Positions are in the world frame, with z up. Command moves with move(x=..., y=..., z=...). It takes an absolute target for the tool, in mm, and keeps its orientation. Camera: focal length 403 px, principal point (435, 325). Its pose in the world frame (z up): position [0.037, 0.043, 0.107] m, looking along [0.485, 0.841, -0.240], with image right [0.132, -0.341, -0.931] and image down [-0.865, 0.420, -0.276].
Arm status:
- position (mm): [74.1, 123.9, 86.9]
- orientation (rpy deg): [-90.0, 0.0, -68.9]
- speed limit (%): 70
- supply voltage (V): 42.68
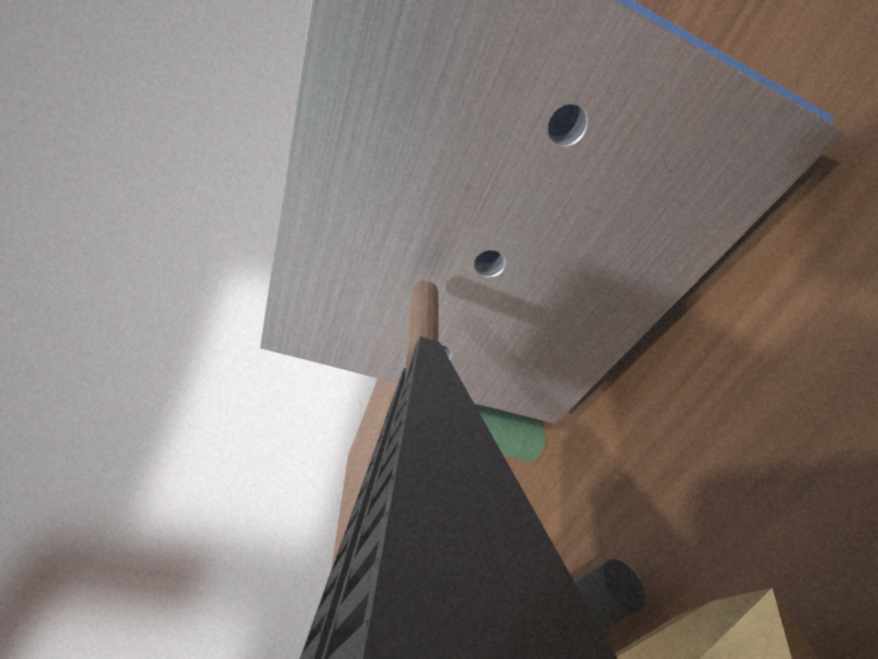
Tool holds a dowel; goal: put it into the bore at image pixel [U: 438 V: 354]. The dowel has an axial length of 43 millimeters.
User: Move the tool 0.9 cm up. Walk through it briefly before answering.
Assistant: Now at [74.1, 123.9, 86.9]
Move by [0.0, 0.0, 9.0]
x: 74.1 + 0.0 = 74.1
y: 123.9 + 0.0 = 123.9
z: 86.9 + 9.0 = 95.9
Final answer: move(x=74.1, y=123.9, z=95.9)
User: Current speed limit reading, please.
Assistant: 70%
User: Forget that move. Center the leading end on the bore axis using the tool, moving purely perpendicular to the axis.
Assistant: move(x=63.5, y=151.3, z=71.0)
